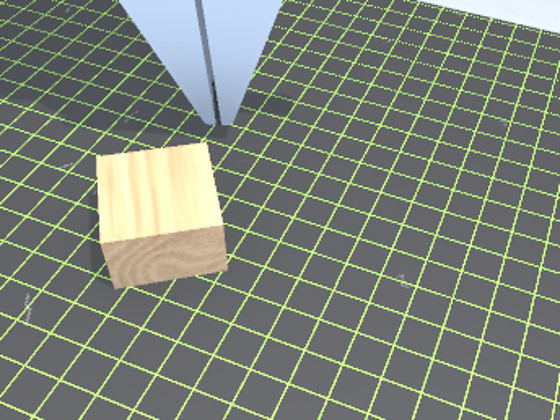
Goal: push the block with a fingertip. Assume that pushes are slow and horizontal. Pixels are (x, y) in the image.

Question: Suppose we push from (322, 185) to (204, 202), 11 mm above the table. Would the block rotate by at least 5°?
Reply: No.
